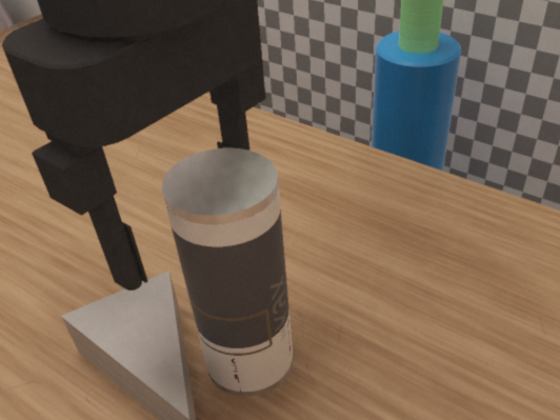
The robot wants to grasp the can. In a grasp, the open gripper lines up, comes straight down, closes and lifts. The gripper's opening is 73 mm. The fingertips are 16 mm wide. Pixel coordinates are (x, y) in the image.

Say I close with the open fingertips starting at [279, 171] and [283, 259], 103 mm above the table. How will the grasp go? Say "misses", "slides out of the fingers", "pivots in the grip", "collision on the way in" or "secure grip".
slides out of the fingers
